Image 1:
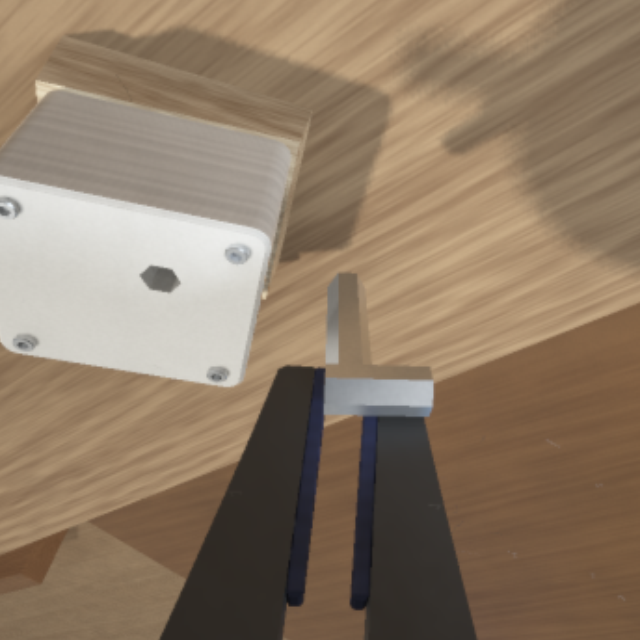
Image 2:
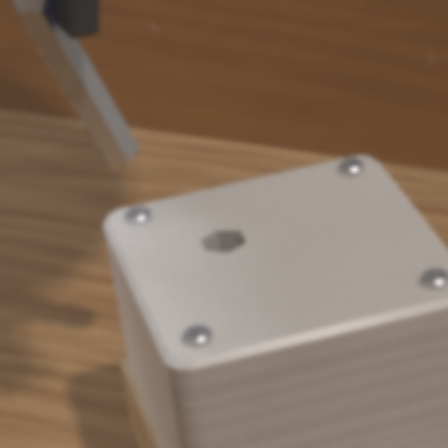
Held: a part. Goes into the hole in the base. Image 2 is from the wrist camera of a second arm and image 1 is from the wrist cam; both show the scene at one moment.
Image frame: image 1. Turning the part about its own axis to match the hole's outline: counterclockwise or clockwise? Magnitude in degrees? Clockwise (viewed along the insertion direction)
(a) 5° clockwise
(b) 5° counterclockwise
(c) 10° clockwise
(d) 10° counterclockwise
c
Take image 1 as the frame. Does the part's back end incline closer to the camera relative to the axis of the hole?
Yes
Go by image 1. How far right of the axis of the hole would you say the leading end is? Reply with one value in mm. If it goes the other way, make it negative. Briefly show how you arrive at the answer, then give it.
Leading end at [346, 286], hole at [160, 279]
Gap along the axis ≈ 1.1 mm
Pushed straight in, it lands at [346, 282]
Its miss has a component of 181.9 px right
Scale that way ≈ 5.64 px/mm
Offset = 181.9 / 5.64 = 32.3 mm
=> 32.3
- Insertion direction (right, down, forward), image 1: [0.00, -0.65, 0.76]
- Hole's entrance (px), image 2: [223, 241]
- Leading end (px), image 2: [123, 156]
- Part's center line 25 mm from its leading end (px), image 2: [44, 23]
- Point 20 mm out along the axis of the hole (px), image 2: [207, 112]
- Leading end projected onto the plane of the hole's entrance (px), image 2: [124, 162]
